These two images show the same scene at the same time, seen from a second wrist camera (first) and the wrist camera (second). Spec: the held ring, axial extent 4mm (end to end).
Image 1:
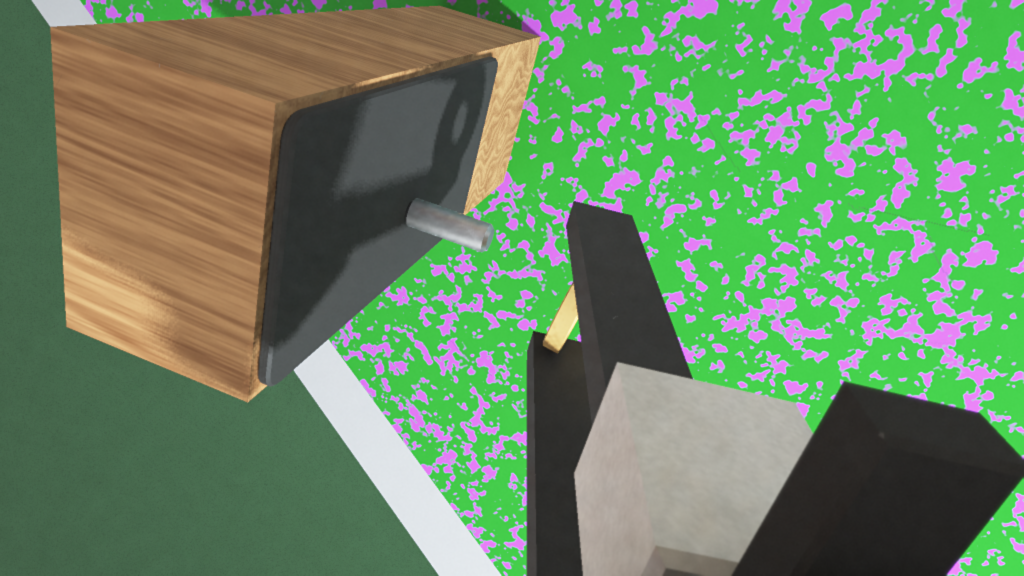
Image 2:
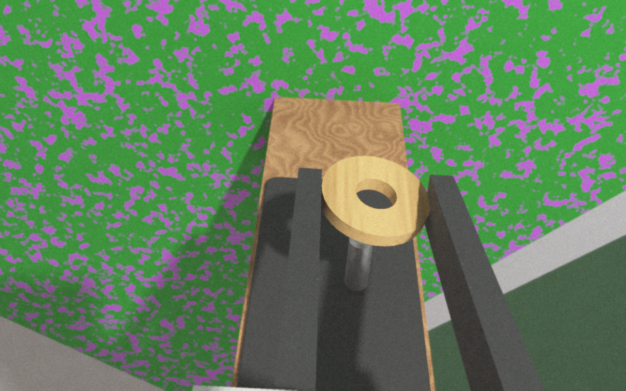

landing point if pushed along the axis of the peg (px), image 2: (364,264)
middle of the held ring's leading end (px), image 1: (571,290)
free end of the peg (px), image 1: (490,239)
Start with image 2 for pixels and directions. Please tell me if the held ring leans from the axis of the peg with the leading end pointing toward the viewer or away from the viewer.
away
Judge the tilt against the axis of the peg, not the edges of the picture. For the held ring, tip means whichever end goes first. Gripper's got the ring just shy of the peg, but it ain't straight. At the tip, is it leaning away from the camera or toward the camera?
Away
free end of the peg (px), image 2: (361,237)
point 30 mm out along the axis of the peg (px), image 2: (371,161)
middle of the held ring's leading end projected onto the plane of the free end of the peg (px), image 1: (475,255)
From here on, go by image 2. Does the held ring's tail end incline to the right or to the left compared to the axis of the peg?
right
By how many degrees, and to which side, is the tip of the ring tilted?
8° to the left
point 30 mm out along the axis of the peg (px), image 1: (604,280)
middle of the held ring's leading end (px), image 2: (372,204)
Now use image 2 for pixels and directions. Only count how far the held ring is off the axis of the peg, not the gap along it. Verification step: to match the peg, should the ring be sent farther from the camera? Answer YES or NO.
YES
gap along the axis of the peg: 24.1 mm
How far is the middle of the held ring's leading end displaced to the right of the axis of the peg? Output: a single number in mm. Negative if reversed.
1.8
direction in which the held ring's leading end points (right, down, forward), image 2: [-0.17, 0.69, 0.70]
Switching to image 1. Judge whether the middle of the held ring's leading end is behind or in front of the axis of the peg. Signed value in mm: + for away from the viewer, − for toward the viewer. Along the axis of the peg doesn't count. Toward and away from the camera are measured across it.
-9.6
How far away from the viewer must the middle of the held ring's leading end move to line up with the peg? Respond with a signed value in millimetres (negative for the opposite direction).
9.6
